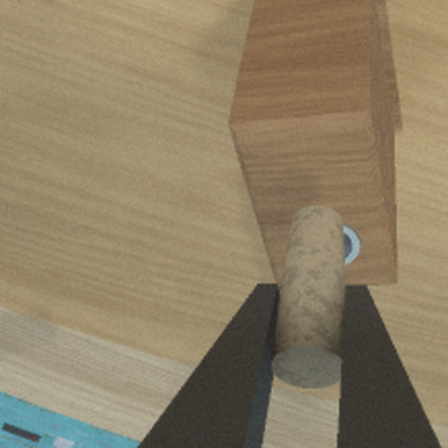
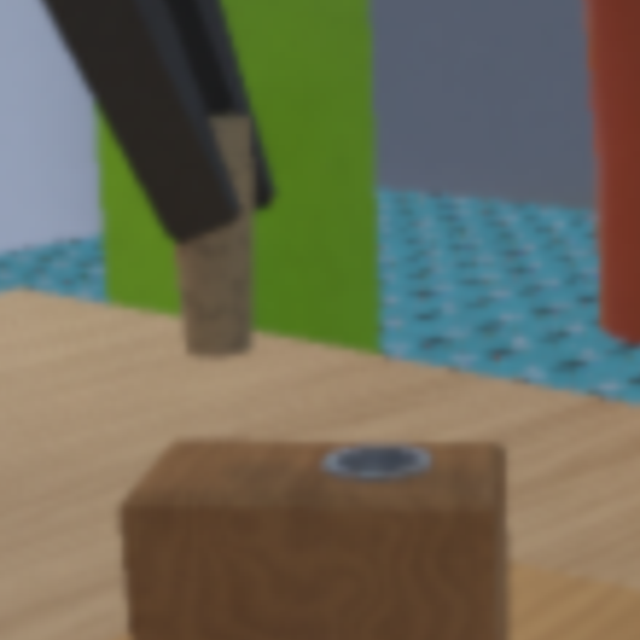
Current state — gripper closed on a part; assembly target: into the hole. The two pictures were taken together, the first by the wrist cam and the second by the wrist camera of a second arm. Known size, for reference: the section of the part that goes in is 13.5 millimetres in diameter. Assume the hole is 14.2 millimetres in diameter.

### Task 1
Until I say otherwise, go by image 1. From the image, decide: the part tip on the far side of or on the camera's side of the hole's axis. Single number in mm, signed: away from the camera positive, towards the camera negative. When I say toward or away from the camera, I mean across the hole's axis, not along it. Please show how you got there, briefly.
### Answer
Image 1: tip at [317, 223], hole at [325, 245]
Image 2: tip at [219, 349], hole at [377, 459]
Let g be the gap along the axis, d the offset away from image 1's camera, and s the offset to the right in image 1
s ≈ -2.1 mm
In image 1 it looks -4.8 mm out along the axis: 0.74 g + 0.68 d = -4.8
In image 2 it looks 19.6 mm out along the axis: 0.96 g - 0.1 d + 0.27 s = 19.6
Solving: g = 18.2 mm, d = -26.9 mm
Answer: -26.9
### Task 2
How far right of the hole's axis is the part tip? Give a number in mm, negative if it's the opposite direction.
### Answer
-2.1
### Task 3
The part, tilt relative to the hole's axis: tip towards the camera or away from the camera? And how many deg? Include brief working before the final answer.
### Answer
If it were straight, the part would be seen about 46° from end-on
It's seen about 46° from end-on
Its tail end leans 46 - 46 = 0°
Answer: 0 degrees
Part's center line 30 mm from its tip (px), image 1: [310, 331]
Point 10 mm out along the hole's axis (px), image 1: [323, 274]
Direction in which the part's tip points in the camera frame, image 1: [0.00, -0.57, 0.82]
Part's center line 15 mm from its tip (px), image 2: [214, 262]
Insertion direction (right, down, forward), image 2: [0.03, 0.96, 0.26]
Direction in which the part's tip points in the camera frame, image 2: [0.03, 0.96, 0.26]
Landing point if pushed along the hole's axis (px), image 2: [225, 453]
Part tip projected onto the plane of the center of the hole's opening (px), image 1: [321, 168]
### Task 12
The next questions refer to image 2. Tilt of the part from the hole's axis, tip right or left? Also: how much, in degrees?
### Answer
0 degrees
